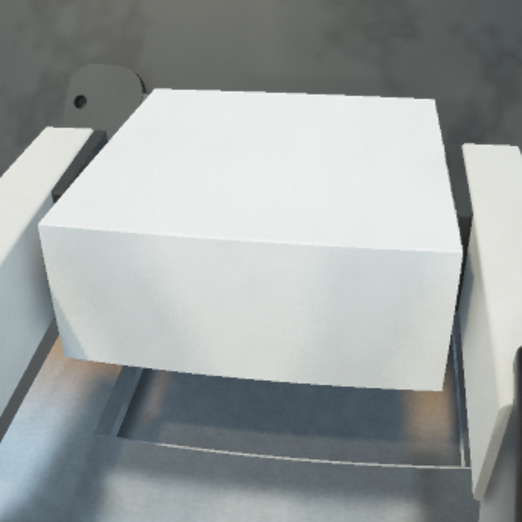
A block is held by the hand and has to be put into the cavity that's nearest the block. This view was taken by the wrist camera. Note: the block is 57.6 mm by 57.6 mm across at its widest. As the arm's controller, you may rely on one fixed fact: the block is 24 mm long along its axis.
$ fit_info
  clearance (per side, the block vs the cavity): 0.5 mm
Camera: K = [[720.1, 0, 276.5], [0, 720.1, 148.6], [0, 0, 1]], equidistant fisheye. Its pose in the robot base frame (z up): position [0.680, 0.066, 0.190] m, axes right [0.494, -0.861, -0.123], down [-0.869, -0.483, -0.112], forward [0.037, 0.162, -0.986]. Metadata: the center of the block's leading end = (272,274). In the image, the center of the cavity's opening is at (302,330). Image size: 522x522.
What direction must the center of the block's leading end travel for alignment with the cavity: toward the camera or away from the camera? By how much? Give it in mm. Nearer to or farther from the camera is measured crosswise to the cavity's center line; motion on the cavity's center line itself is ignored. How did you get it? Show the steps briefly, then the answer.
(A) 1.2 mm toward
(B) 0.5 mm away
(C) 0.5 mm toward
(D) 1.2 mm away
Leading end at (272,274), cavity at (302,330)
Gap along the axis ≈ 12.8 mm
Pushed straight in, it lands at (274,327)
Its miss has a component of 4.0 px away from the camera
Scale that way ≈ 3.45 px/mm
Offset = 4.0 / 3.45 = 1.2 mm
Answer: A
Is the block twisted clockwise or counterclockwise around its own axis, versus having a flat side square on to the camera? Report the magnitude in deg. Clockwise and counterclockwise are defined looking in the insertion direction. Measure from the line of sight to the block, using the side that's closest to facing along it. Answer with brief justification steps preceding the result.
Across its leading end, its midline runs from (121,261) to (432,282)
Square to the camera, that would run from (115,274) to (429,269)
So it's rolled about 8° clockwise
Answer: clockwise, 8 degrees
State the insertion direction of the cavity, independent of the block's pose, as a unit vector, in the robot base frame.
[-0.75, -0.37, -0.55]
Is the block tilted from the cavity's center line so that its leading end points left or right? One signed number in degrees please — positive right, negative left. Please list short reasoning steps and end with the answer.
Leading end at (272,274)
20 mm back along its center line: (271,174)
If it were straight, that would be at (270,177)
The difference has a component of 1.3 px right
At about 6.0 px/mm, that's 1.3 / 6.0 = 0.2 mm
Its back end leans asin(0.2 / 20) = 1° that way, so its leading end points left
Answer: -1
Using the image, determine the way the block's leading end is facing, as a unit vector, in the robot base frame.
[-0.78, -0.38, -0.50]
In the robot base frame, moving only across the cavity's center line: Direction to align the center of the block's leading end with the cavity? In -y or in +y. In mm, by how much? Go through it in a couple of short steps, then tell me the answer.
Move right ≈ 5.4 mm, along [0.51, -0.85, -0.11]
Move away from the camera ≈ -1.2 mm, along [0.43, 0.36, -0.83]
y: 5.4 × -0.85 + -1.2 × 0.36 = -5.0 mm
Answer: -y, 5.0 mm
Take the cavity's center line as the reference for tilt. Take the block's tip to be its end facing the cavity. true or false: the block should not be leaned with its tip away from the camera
false
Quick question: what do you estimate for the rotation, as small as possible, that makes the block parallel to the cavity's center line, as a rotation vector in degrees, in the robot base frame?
[1, -3, 0]
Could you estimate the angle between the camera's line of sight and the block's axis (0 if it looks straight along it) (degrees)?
56 degrees
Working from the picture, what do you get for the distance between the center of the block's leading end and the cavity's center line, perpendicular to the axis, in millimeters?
5.5 mm
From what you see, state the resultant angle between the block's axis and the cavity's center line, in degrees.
3 degrees
